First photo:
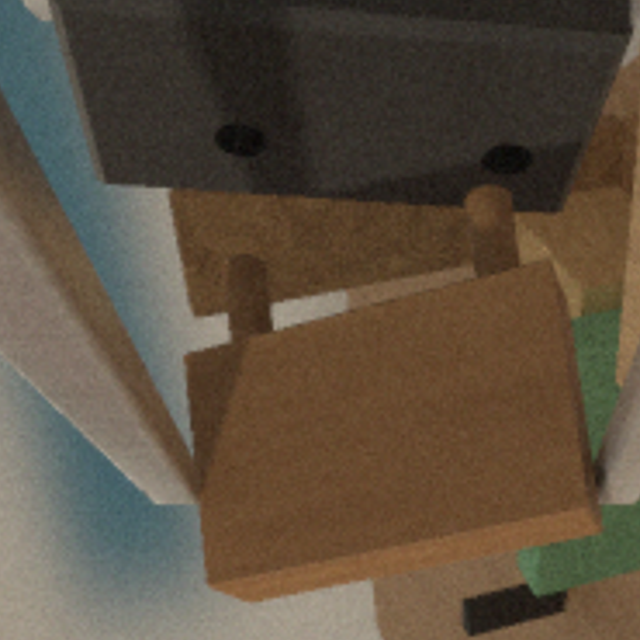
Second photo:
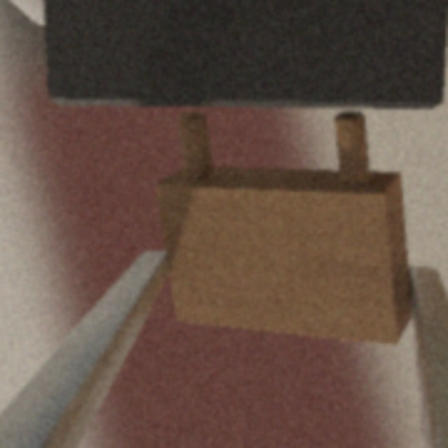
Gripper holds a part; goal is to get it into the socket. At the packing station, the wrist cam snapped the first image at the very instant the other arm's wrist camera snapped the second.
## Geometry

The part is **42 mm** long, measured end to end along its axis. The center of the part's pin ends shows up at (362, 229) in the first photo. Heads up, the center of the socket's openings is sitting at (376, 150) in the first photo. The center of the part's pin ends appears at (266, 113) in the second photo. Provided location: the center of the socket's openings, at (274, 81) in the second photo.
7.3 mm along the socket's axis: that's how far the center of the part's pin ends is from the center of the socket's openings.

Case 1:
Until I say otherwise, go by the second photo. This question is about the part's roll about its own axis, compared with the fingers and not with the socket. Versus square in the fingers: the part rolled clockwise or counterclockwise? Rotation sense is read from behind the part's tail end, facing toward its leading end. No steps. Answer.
counterclockwise
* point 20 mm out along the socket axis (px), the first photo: (375, 304)
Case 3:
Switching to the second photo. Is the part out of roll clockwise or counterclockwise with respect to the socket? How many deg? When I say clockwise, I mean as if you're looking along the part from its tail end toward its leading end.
counterclockwise, 23°
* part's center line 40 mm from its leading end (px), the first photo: (402, 541)
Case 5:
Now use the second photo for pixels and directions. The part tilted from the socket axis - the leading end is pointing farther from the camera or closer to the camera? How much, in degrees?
0°
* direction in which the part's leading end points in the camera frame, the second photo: [-0.12, -0.96, -0.25]
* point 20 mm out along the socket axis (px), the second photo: (273, 188)
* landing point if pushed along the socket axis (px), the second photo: (267, 75)
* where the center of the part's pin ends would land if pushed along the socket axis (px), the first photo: (362, 175)
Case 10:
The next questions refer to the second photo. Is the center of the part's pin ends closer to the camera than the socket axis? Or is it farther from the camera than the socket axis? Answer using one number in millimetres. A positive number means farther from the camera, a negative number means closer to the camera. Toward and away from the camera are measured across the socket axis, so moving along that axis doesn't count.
5
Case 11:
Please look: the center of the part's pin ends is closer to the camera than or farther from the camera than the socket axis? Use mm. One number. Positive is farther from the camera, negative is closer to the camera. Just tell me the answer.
5
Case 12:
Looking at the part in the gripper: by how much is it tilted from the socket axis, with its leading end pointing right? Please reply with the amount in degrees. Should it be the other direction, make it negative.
-7
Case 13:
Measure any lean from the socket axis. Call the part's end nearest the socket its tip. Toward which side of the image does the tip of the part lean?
Left
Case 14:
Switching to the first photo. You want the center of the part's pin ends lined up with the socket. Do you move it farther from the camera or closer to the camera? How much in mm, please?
closer, 5 mm
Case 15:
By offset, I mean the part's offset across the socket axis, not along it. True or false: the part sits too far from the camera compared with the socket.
True
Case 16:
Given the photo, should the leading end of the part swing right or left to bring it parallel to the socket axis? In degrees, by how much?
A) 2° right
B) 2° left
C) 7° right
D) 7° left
C
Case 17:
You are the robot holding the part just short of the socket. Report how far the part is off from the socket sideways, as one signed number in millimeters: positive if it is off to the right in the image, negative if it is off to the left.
-2 mm
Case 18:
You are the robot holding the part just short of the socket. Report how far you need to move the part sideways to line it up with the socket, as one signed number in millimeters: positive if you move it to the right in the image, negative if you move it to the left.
+2 mm
